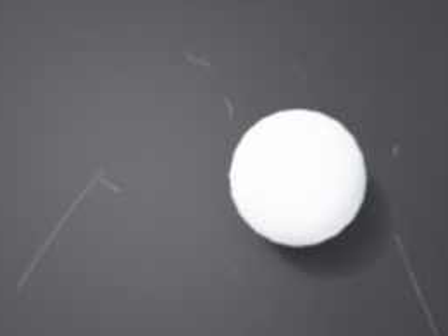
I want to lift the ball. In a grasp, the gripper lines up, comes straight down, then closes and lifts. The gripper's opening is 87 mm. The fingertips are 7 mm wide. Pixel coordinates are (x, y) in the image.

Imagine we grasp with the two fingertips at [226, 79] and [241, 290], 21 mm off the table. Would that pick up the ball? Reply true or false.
false
